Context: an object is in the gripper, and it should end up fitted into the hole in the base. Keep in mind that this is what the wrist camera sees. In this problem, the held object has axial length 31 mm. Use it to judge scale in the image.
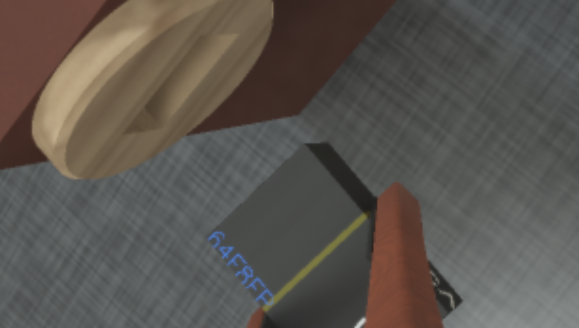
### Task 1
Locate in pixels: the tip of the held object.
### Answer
(268, 188)

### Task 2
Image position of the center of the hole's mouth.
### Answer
(180, 84)

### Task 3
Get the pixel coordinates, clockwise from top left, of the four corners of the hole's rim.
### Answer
(201, 34), (238, 34), (162, 128), (121, 135)

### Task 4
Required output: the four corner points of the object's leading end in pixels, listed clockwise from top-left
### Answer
(205, 237), (304, 142), (327, 141), (235, 229)

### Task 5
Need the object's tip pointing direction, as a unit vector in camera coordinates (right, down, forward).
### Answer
[-0.65, -0.73, 0.21]

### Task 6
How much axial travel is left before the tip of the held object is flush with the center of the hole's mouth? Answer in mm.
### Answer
22 mm

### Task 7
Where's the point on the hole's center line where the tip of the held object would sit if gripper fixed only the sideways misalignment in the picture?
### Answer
(274, 186)

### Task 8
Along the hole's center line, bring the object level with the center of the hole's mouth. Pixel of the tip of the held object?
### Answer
(174, 84)

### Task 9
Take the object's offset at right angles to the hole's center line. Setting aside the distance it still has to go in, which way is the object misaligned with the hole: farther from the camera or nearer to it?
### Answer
Nearer

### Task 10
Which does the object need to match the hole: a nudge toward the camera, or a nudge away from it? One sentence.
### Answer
It needs a nudge away from the camera.

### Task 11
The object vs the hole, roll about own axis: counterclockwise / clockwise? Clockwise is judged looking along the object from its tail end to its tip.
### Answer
Clockwise

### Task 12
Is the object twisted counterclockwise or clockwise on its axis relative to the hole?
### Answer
Clockwise

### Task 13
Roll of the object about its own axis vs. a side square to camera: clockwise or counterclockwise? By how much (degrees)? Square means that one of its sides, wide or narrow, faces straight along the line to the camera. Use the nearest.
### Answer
20 deg counterclockwise

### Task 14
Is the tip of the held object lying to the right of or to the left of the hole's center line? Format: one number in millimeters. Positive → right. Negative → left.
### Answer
-1

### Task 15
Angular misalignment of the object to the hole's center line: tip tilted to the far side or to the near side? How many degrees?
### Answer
2 deg to the near side

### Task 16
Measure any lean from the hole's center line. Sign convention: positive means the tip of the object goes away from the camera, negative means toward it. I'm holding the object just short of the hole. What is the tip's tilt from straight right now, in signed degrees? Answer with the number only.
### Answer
-2
